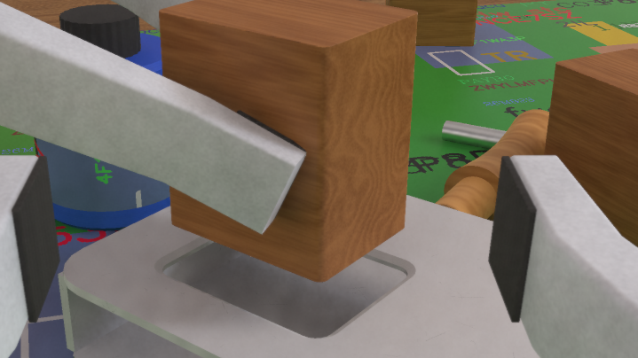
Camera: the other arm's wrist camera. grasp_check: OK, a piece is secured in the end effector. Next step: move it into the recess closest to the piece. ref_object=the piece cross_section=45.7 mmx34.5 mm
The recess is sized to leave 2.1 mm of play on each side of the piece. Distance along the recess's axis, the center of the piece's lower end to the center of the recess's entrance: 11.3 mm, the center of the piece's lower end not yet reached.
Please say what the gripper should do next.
It's lined up and straight, so push it straight in.

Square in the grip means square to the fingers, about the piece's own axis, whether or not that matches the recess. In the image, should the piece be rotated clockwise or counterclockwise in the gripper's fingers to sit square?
counterclockwise

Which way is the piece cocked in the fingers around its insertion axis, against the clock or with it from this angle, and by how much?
With the clock, 19°
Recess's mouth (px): (284, 266)
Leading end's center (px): (287, 224)
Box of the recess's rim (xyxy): [154, 211, 414, 338]
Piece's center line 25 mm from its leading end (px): (287, 126)
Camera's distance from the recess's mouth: 22.6 cm
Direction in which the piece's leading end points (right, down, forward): [0.01, 0.90, 0.44]
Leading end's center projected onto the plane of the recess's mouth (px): (287, 266)
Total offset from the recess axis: 0.8 mm
